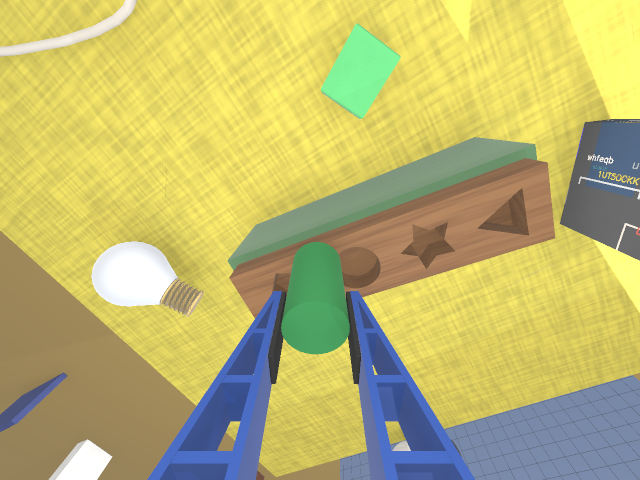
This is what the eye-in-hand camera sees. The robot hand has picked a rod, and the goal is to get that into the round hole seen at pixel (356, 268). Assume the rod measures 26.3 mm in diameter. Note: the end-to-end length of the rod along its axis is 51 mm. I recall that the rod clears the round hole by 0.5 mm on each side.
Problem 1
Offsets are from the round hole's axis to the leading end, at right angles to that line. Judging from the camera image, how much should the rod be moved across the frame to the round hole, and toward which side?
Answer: 22.4 mm toward the right

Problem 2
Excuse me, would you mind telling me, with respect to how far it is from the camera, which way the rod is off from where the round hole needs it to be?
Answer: Too near the camera

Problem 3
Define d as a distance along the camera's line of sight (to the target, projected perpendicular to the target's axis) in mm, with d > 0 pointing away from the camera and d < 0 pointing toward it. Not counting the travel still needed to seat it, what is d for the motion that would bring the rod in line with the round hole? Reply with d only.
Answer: 5.5

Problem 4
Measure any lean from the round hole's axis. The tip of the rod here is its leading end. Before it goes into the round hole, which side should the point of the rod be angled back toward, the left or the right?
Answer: It should be angled back toward the right.
